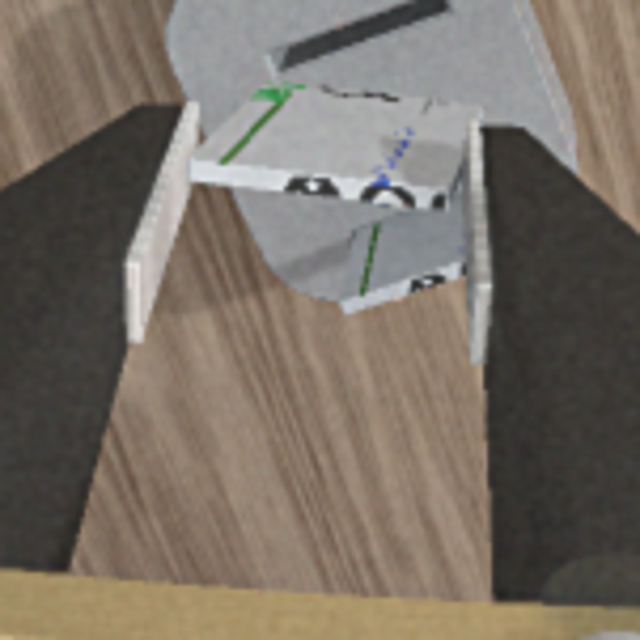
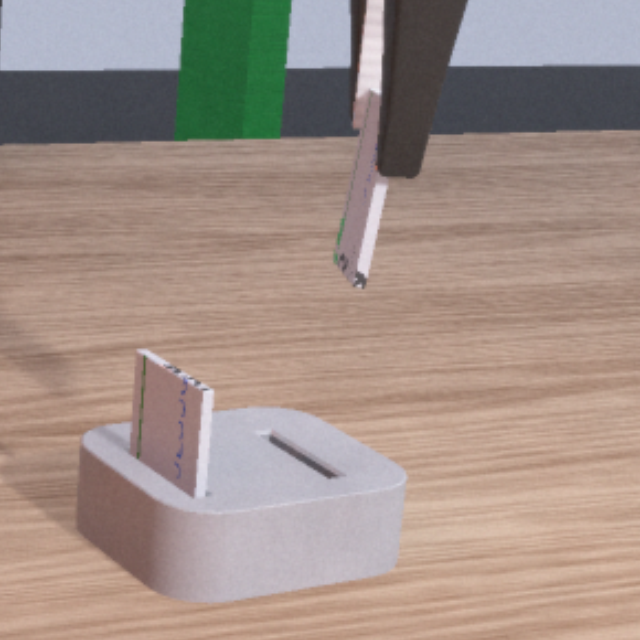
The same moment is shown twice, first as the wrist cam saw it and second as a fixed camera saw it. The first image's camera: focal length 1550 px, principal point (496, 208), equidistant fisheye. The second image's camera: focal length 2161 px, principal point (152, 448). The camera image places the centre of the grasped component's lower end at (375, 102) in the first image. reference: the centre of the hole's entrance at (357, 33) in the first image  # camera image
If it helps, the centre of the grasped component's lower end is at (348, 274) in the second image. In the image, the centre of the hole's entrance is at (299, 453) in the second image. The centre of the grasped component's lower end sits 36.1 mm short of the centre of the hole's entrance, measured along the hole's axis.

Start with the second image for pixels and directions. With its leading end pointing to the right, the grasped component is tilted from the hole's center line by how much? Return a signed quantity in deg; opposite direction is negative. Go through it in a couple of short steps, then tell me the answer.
Leading end at (348, 274)
20 mm back along its center line: (371, 164)
If it were straight, that would be at (359, 164)
The difference has a component of 12.7 px to the right
At about 5.74 px/mm, that's 12.7 / 5.74 = 2.2 mm
Its back end leans asin(2.2 / 20) = 6° that way, so its leading end points to the left
Answer: -6
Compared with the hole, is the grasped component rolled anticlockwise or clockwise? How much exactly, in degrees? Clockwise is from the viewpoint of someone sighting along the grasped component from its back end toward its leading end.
26° clockwise
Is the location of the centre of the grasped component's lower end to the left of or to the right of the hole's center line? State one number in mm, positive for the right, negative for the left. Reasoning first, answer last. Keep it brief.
Leading end at (348, 274), hole at (299, 453)
Gap along the axis ≈ 36.1 mm
Pushed straight in, it lands at (329, 464)
Its miss has a component of 30.8 px to the right
Scale that way ≈ 5.44 px/mm
Offset = 30.8 / 5.44 = 5.7 mm
Answer: 5.7
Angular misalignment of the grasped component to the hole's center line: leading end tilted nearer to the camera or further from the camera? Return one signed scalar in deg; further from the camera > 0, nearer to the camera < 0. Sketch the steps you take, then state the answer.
Leading end at (348, 274)
20 mm back along its center line: (371, 164)
If it were straight, that would be at (359, 164)
The difference has a component of 2.5 px further from the camera
At about 1.22 px/mm, that's 2.5 / 1.22 = 2.0 mm
Its back end leans asin(2.0 / 20) = 6° that way, so its leading end points nearer to the camera
Answer: -6
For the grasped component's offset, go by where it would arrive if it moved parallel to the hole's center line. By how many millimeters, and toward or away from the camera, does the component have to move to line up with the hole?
4.5 mm away from the camera.
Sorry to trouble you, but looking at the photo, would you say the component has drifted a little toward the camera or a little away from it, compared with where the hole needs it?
toward
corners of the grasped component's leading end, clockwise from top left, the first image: (268, 80), (485, 105), (483, 123), (267, 99)
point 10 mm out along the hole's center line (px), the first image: (349, 59)
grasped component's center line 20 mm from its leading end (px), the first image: (340, 150)
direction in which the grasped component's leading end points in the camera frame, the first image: [0.09, -0.30, 0.95]
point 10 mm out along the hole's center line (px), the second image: (304, 402)
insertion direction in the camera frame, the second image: [-0.07, 0.94, 0.34]
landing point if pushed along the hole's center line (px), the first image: (400, 2)
